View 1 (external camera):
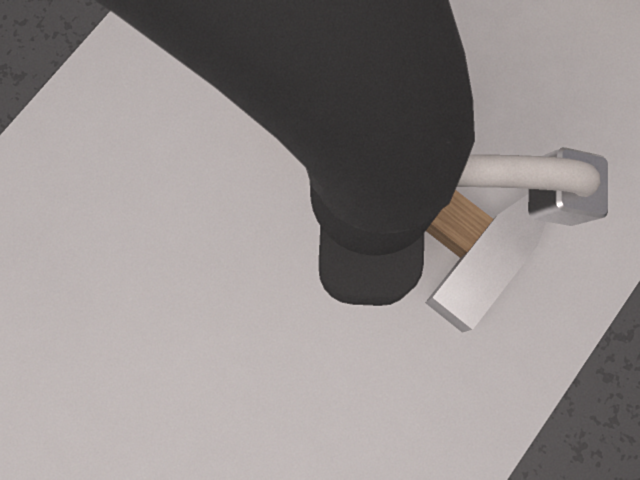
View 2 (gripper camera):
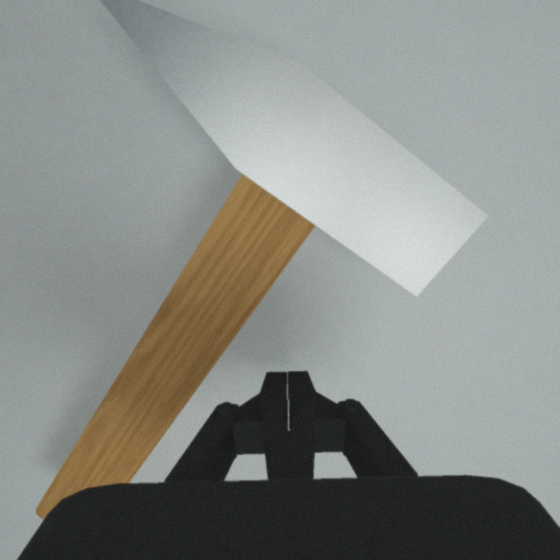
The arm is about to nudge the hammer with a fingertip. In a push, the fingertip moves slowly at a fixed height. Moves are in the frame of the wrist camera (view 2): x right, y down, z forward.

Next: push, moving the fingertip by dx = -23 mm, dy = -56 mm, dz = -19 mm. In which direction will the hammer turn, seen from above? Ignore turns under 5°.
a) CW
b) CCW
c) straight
a
